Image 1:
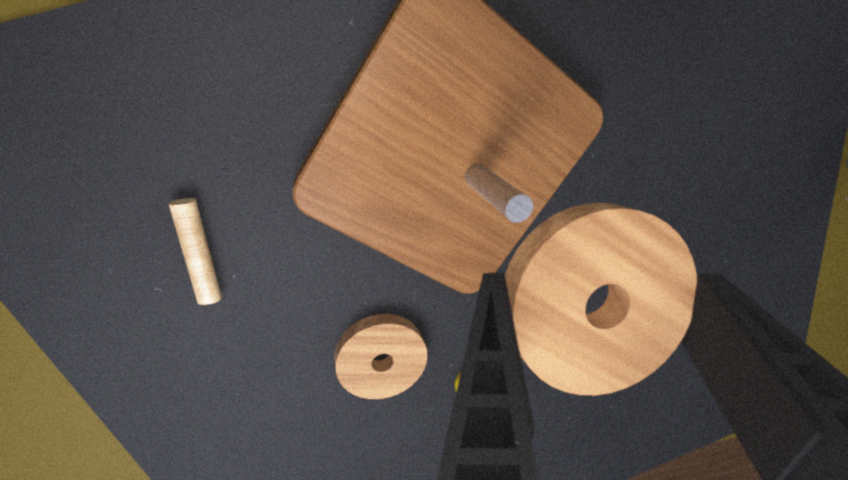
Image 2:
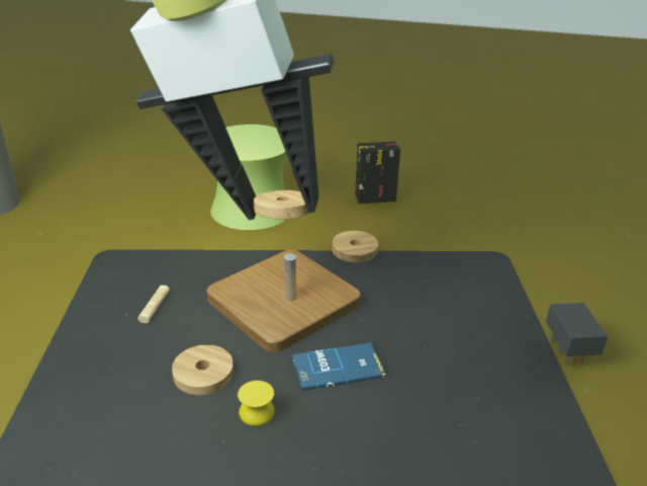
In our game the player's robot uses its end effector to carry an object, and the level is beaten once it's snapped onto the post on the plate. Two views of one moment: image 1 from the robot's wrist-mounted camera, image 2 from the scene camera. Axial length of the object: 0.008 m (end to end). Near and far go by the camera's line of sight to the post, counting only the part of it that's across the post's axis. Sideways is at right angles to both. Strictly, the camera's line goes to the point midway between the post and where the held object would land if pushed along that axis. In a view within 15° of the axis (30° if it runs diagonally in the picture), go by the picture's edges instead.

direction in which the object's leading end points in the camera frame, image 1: [-0.16, -0.23, 0.96]
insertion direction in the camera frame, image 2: [-0.01, 0.84, 0.54]
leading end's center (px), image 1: (587, 293)
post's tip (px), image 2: (290, 257)
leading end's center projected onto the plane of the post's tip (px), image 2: (284, 259)

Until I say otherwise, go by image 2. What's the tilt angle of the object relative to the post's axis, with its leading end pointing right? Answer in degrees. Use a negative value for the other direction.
1.1

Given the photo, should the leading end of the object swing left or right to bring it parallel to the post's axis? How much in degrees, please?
1.1 degrees left

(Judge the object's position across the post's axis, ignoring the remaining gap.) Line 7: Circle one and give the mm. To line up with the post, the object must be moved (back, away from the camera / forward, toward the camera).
Back, away from the camera, 3.6 mm

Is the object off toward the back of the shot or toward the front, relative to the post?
Toward the front
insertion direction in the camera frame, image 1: [-0.24, -0.40, 0.88]
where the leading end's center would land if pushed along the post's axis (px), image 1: (509, 223)
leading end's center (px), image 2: (283, 209)
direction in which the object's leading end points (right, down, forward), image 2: [0.02, 0.93, 0.37]
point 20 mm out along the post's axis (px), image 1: (552, 234)
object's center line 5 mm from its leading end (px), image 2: (283, 202)

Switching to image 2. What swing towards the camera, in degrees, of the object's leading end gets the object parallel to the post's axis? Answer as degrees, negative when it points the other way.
-11.2
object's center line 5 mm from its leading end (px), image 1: (600, 301)
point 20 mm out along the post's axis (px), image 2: (289, 233)

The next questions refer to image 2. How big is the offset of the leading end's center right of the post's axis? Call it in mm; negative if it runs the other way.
-3.9

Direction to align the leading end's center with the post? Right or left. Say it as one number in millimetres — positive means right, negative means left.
3.9
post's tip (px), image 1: (519, 208)
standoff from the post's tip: 41.6 mm

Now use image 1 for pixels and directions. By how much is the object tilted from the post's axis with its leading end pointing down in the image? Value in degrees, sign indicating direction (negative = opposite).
5.0

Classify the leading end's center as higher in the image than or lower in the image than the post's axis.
lower

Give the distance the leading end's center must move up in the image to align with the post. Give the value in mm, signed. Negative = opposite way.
5.2
